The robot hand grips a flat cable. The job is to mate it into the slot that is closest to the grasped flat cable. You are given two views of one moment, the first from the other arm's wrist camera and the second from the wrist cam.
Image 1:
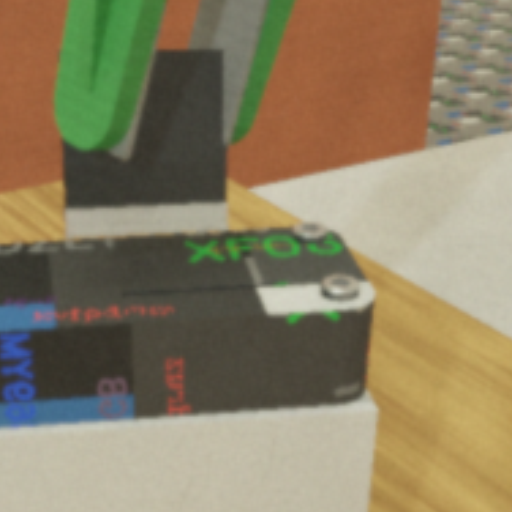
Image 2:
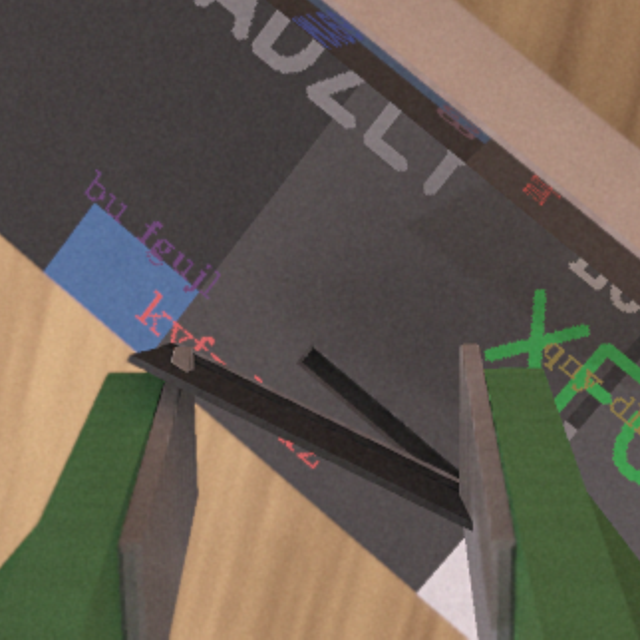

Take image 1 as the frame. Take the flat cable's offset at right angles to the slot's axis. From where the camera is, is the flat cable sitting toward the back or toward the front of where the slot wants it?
front
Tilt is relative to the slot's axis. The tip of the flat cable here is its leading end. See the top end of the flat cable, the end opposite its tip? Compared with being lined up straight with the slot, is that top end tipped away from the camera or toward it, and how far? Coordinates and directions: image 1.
Away from the camera, 19 degrees.
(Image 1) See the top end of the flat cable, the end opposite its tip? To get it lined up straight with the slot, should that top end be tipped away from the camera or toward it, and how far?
Toward the camera, 19 degrees.
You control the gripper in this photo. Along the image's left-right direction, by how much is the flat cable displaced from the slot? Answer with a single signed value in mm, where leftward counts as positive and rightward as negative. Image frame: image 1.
+9.4 mm
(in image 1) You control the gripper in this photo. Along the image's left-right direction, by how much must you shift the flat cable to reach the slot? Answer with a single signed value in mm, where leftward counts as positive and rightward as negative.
-9.4 mm
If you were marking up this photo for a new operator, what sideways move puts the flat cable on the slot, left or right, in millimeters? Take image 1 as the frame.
Right, 9.4 mm
